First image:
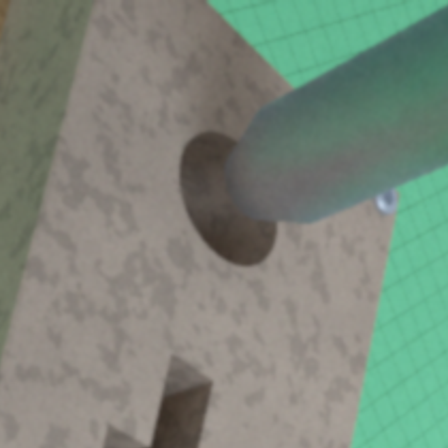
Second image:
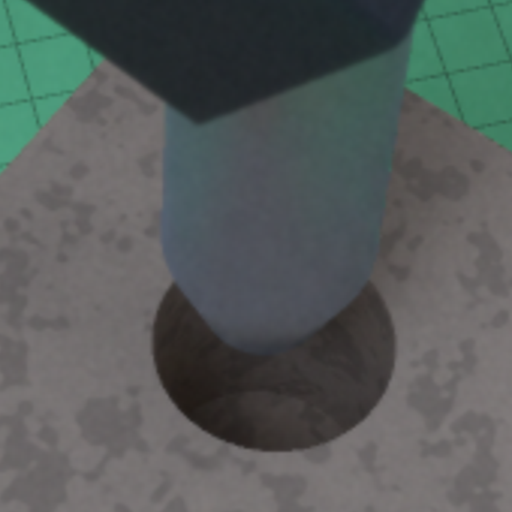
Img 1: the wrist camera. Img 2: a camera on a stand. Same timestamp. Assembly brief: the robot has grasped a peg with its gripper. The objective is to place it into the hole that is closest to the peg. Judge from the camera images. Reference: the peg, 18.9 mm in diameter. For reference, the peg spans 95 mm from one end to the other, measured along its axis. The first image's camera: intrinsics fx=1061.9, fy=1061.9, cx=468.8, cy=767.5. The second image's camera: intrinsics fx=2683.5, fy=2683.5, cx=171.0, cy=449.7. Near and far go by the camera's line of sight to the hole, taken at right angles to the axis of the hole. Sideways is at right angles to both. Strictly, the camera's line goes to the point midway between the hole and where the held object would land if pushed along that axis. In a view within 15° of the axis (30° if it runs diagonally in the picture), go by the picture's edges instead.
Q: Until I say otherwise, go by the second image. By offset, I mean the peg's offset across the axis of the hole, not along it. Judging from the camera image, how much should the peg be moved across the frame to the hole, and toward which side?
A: 1.3 mm toward the right

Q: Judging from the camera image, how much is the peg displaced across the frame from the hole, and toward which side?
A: 1.3 mm toward the left

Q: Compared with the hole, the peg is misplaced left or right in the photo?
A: Left
